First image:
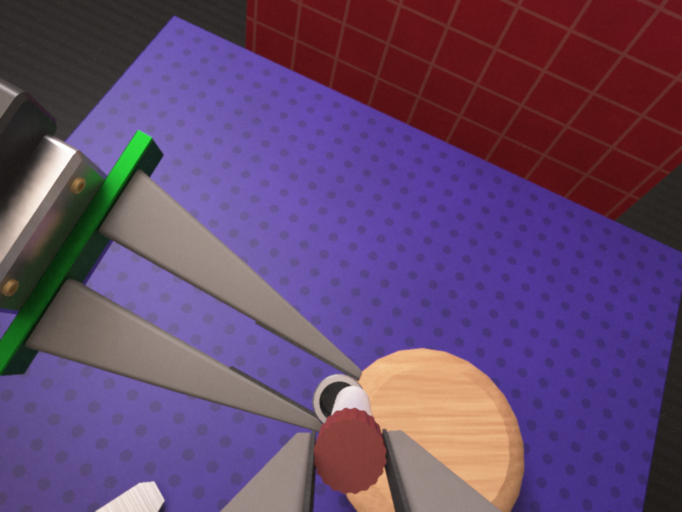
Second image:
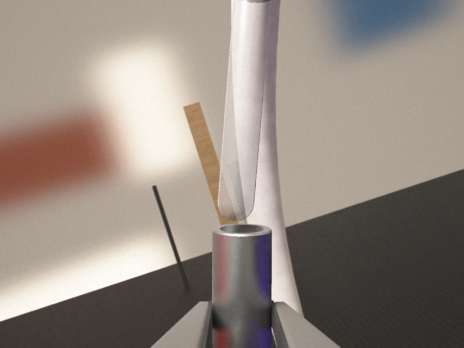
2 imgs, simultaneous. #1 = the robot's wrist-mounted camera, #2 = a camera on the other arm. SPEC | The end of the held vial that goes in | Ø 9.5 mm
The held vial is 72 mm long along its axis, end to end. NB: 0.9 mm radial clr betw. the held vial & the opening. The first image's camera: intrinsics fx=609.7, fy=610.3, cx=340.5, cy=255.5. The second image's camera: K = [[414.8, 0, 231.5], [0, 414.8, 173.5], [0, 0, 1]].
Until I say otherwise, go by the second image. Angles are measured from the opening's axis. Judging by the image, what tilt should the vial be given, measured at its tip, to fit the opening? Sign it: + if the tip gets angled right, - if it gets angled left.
4.6°
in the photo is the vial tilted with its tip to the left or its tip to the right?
left
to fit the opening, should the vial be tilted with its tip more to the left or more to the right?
right
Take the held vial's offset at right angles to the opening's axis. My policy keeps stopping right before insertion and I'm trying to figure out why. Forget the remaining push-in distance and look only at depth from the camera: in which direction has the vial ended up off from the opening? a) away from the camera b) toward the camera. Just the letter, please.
a
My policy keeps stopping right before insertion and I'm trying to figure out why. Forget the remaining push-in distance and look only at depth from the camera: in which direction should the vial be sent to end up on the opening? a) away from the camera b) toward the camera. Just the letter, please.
b
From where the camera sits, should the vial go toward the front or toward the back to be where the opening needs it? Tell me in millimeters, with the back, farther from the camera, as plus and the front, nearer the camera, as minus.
-3.1 mm
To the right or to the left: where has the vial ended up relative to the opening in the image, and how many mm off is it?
To the left, 1.9 mm
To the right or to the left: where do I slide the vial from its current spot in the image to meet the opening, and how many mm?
To the right, 1.9 mm
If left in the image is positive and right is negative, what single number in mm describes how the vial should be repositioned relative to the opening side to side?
-1.9 mm
